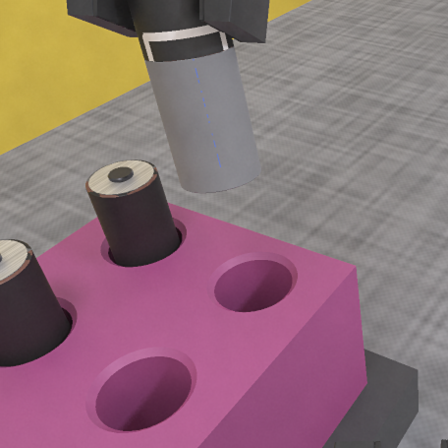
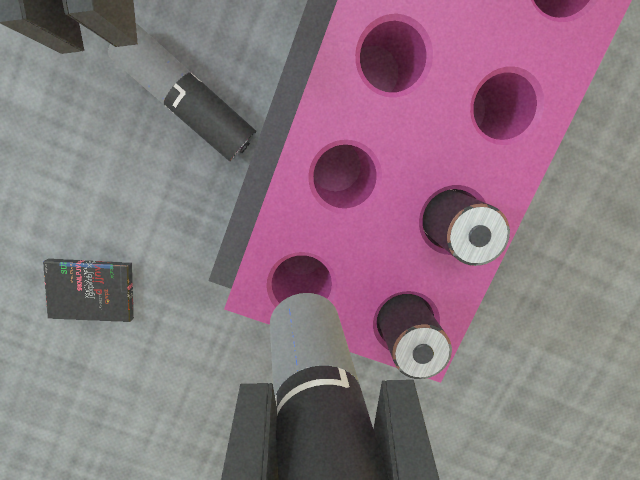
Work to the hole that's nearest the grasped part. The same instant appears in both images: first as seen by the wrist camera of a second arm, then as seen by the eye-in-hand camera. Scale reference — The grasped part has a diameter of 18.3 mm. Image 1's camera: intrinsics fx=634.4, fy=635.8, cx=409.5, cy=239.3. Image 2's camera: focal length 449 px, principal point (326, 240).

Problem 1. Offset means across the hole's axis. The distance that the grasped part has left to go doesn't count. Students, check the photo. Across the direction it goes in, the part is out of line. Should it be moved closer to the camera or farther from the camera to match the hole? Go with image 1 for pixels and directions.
Farther
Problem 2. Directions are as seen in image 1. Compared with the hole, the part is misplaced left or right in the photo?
Left
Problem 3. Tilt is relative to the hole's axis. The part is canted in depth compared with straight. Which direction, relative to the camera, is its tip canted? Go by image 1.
Toward the camera
